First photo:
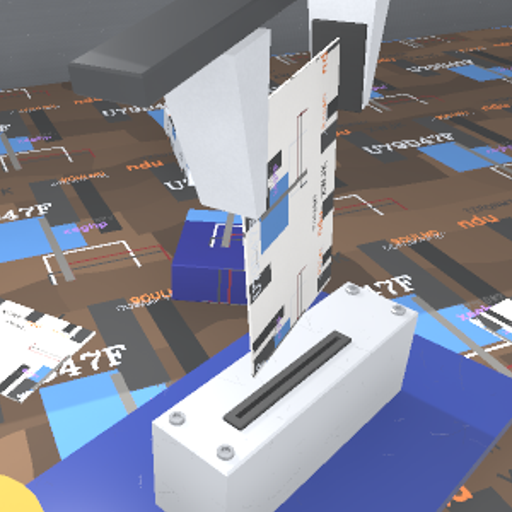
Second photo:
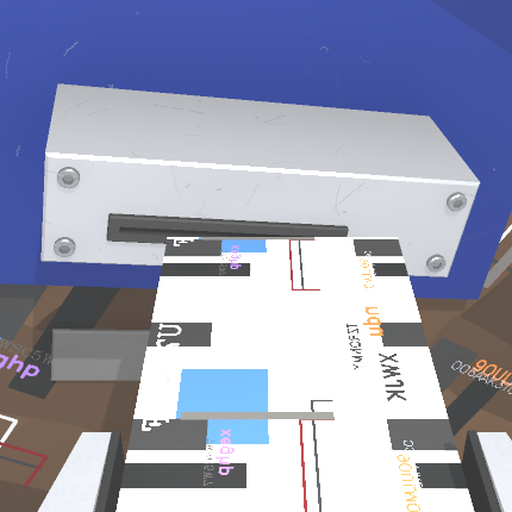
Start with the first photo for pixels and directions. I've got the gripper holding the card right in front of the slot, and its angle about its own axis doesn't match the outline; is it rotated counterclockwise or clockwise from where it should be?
It's rotated 9° counterclockwise from where it should be.

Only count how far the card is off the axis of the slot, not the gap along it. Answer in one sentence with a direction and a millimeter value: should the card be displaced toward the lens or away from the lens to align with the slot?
It should be displaced 12.4 mm toward the lens.

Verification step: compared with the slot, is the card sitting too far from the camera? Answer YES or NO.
YES

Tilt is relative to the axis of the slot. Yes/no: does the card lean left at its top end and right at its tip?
yes

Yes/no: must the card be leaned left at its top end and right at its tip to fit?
no

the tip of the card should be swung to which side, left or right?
left

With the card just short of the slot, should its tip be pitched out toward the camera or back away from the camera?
Out toward the camera

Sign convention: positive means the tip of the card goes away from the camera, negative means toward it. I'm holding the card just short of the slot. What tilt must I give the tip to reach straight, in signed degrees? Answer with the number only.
-8

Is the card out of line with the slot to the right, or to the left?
left

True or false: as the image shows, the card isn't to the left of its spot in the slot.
False
